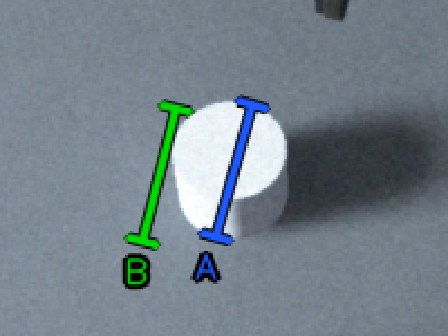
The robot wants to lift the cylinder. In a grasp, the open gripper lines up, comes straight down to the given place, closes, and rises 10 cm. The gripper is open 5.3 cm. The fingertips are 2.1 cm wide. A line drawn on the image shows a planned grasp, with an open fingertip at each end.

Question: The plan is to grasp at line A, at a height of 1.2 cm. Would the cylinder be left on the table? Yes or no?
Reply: No
